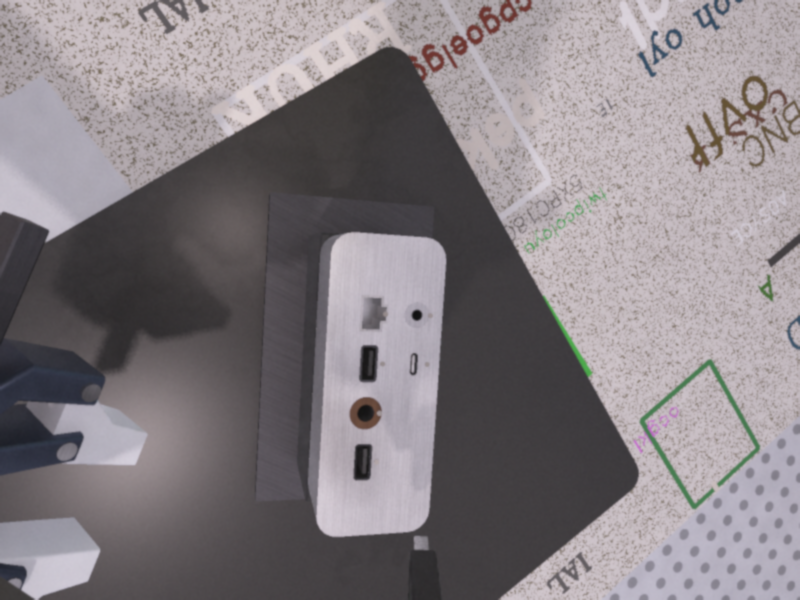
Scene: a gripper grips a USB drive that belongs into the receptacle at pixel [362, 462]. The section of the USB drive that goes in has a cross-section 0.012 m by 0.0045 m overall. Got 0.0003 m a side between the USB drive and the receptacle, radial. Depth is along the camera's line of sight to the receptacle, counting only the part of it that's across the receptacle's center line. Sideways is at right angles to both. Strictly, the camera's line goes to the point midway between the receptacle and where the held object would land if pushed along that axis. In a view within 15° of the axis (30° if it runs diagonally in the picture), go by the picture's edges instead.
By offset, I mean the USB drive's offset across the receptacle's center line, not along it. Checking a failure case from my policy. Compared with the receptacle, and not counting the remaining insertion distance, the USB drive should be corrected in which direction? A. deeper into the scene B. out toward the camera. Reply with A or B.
B
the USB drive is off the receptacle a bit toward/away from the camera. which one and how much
away, 23.4 mm
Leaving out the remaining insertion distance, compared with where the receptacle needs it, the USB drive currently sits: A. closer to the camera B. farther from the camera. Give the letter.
B
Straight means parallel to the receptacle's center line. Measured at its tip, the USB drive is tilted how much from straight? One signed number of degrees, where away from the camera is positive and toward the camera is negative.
+7.3°
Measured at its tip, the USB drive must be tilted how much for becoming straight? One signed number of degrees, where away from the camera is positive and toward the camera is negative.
-7.3°
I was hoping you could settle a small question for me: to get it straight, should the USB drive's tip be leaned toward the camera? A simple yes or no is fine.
Yes
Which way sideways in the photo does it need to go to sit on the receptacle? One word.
left
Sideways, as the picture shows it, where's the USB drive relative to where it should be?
Too far right
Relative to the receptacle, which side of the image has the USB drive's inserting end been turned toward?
Right
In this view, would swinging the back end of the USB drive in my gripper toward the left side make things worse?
Yes
